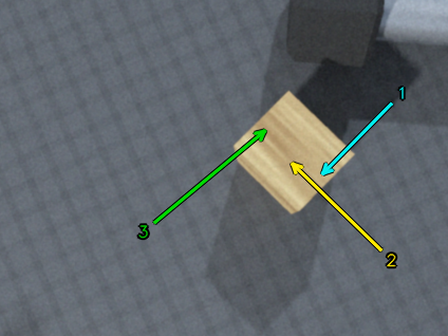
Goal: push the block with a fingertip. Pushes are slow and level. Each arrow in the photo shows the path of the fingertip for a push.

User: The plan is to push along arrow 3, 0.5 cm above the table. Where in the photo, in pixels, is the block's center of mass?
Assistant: [290, 158]

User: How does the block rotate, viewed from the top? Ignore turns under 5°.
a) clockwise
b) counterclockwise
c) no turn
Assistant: a
